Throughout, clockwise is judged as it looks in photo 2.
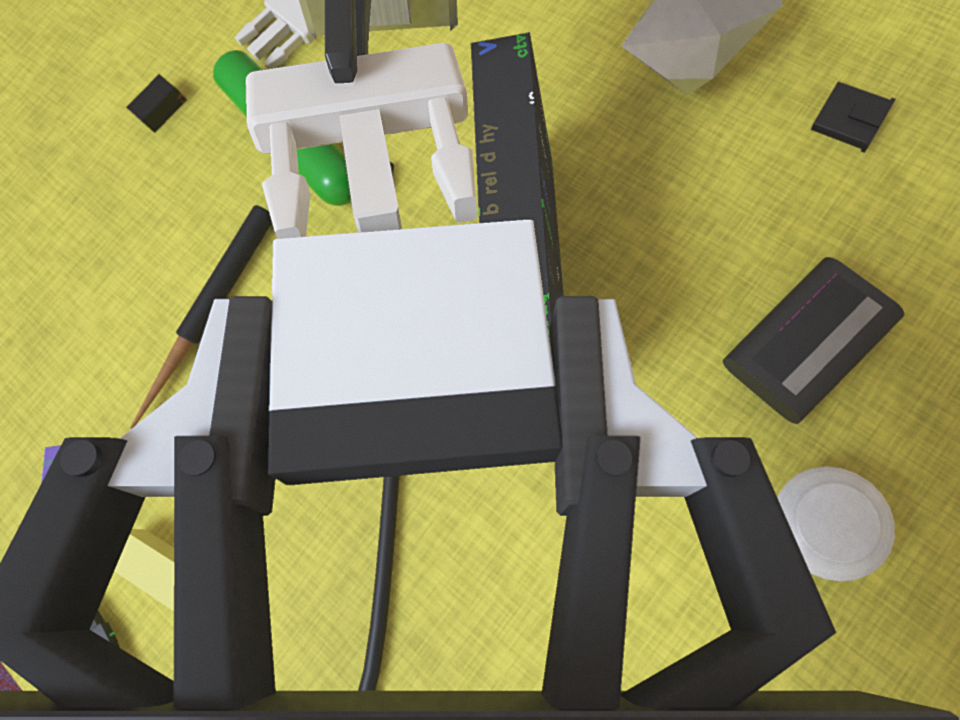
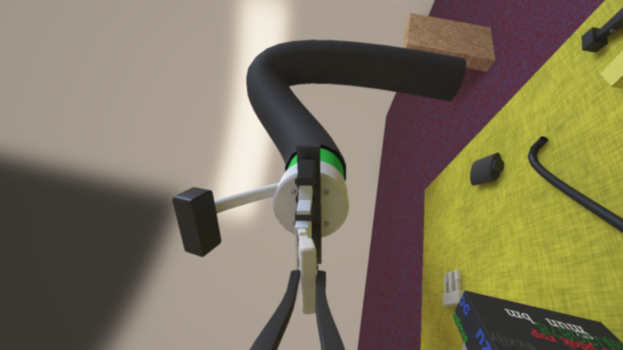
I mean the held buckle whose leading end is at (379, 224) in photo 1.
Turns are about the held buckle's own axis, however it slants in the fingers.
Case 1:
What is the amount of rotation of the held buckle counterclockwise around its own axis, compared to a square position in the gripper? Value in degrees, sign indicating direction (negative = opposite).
1
